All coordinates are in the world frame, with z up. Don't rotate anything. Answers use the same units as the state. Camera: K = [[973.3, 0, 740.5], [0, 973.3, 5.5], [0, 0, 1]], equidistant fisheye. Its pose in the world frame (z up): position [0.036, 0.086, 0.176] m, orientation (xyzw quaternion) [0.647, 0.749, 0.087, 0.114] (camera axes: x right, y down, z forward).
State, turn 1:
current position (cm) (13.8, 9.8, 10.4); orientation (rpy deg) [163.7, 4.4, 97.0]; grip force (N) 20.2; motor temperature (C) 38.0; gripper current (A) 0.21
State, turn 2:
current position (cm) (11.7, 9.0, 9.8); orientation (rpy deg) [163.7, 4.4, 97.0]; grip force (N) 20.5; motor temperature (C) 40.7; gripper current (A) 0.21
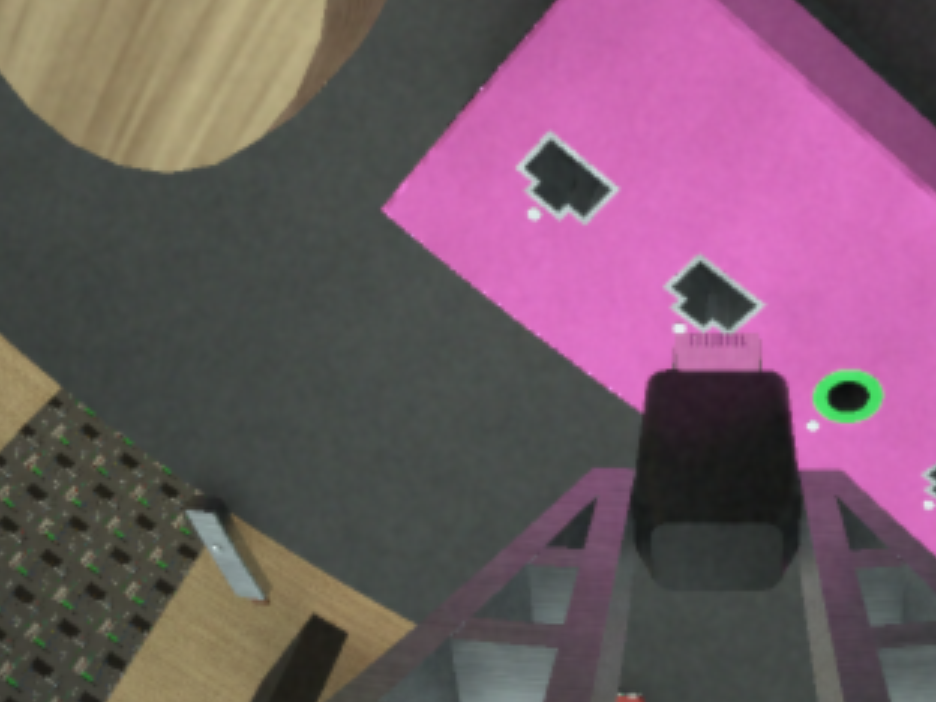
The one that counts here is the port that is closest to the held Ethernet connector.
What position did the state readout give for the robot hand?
(11.7, 9.0, 9.8)

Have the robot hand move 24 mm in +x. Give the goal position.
(14.1, 9.0, 9.8)

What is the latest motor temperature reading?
40.7 C
